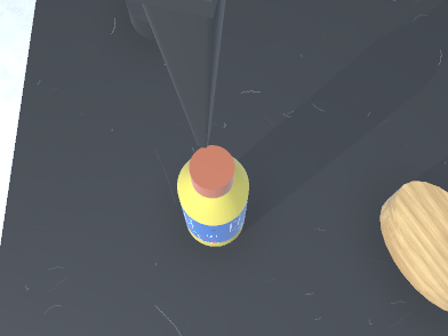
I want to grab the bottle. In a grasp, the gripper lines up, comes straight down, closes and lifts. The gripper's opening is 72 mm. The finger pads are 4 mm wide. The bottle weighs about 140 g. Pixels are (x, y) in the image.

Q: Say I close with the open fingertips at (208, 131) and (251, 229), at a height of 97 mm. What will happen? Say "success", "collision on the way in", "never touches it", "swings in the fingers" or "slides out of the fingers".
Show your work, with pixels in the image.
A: Way in: clear.
The fingers overlap it by 26 mm from their tips.
They meet a corner or a slope.
That's too steep for friction to hold.
Answer: slides out of the fingers
